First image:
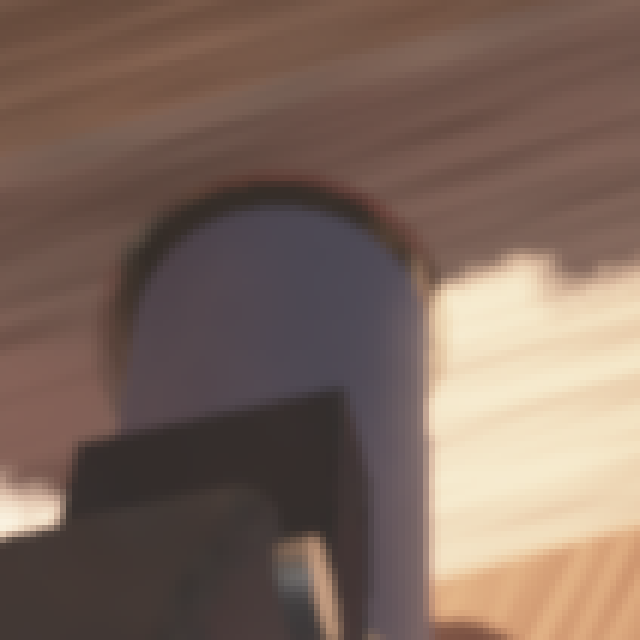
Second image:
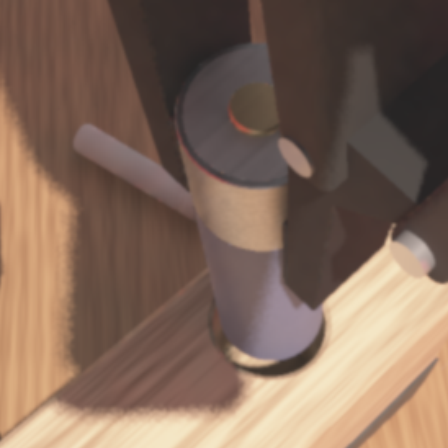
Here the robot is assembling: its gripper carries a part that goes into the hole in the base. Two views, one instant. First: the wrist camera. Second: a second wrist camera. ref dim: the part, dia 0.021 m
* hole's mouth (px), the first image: (272, 337)
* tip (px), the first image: (281, 339)
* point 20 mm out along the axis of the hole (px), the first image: (292, 466)
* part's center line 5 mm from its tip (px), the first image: (279, 371)
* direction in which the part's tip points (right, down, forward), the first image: [0.02, -0.44, 0.90]
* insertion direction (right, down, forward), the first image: [-0.08, -0.42, 0.90]
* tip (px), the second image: (271, 312)
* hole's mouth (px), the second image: (270, 321)
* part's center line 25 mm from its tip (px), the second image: (267, 261)
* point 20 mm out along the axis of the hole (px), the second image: (276, 277)
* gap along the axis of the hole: 2 mm
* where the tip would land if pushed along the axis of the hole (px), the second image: (270, 317)
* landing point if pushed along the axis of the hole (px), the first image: (279, 326)
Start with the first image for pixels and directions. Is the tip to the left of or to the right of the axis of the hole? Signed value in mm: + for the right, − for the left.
1
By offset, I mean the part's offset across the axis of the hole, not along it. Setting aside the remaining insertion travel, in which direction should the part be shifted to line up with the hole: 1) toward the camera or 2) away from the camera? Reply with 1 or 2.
2
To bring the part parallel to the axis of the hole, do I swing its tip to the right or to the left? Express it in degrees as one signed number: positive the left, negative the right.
6
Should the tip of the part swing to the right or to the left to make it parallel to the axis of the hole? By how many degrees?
6° left
